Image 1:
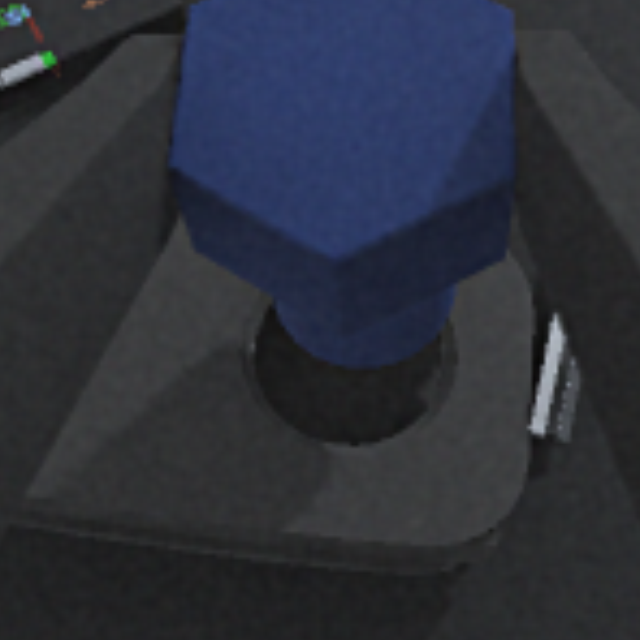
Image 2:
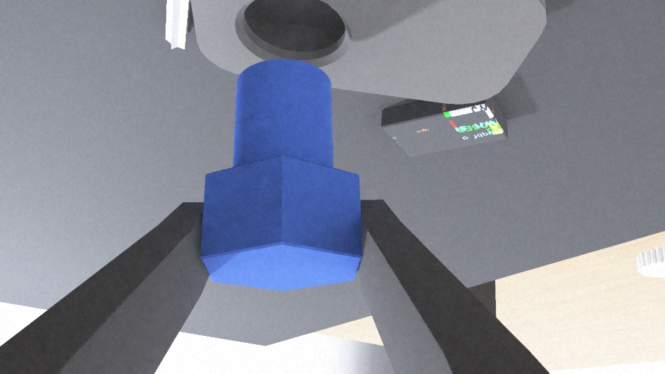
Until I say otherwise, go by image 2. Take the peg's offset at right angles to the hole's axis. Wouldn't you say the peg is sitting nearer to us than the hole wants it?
No

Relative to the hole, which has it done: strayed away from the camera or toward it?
away

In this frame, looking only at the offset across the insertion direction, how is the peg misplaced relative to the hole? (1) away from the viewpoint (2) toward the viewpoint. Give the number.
1

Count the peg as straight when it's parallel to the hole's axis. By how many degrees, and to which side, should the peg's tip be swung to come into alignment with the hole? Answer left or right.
7 degrees, right
